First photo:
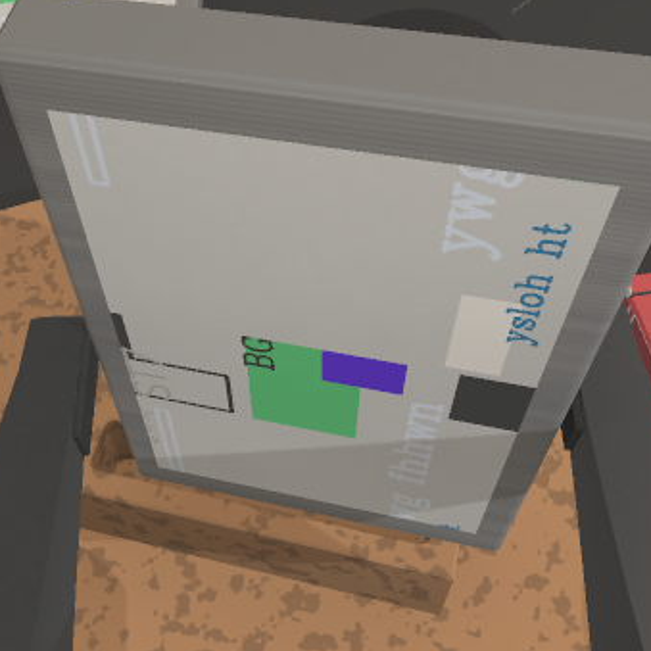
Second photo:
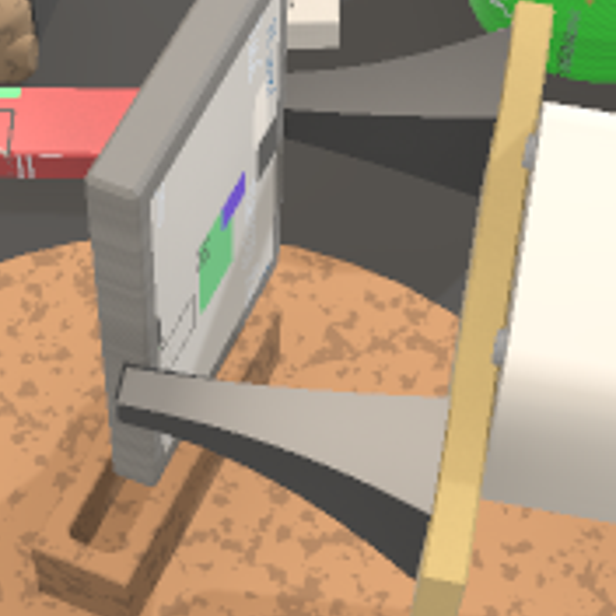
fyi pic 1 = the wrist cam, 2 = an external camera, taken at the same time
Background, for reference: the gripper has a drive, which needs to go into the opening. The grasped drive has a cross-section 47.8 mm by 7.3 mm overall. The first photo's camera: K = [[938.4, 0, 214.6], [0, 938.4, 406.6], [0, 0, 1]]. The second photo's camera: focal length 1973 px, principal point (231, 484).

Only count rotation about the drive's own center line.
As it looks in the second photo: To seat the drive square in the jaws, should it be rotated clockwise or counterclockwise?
Counterclockwise
